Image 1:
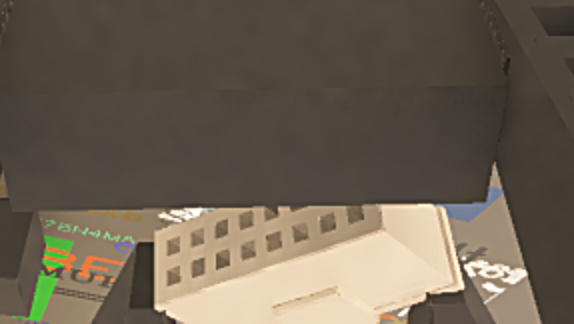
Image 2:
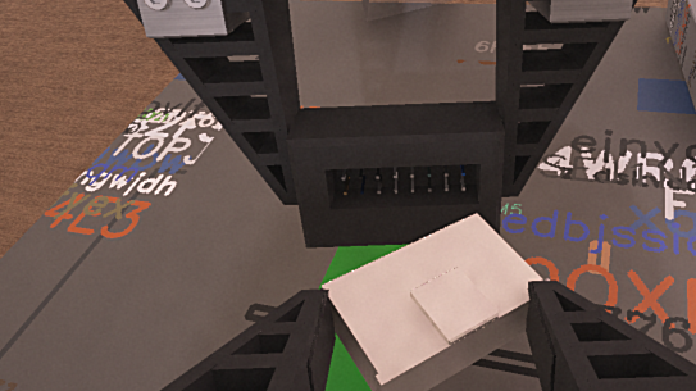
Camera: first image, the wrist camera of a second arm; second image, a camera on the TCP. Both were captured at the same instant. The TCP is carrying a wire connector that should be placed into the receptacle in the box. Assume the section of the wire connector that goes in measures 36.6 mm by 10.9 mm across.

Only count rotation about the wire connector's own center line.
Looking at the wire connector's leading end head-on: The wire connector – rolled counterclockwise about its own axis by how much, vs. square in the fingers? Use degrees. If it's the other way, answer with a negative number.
4
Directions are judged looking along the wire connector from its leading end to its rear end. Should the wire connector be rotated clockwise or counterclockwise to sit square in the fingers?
Clockwise
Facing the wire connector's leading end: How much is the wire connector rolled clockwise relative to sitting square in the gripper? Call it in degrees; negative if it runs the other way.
-4
